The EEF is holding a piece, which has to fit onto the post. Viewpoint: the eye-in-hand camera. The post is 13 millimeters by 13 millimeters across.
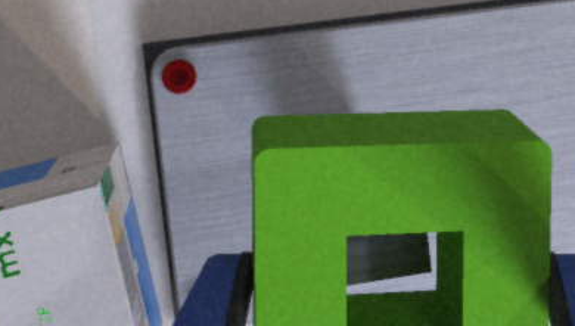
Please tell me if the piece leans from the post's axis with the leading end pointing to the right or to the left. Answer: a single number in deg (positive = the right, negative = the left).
1

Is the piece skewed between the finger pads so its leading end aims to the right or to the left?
left

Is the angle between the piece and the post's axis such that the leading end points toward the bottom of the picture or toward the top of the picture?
up

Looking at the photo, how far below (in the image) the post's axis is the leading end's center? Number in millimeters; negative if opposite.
0.4

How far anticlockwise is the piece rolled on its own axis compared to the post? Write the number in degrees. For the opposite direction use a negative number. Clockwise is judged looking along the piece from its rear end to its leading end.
-6

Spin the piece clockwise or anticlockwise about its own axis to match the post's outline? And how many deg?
anticlockwise, 6°

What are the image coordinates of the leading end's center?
(385, 241)

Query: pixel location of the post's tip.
(381, 233)

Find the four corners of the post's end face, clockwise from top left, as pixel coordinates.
(329, 193), (421, 180), (432, 272), (340, 287)

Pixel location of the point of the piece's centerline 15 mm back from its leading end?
(401, 280)

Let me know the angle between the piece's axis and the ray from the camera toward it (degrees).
20°

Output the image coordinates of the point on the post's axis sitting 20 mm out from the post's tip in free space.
(405, 270)

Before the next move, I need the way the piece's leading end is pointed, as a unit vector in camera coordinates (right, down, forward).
[-0.15, -0.09, 0.98]

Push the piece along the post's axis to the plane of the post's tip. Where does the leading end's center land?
(381, 236)
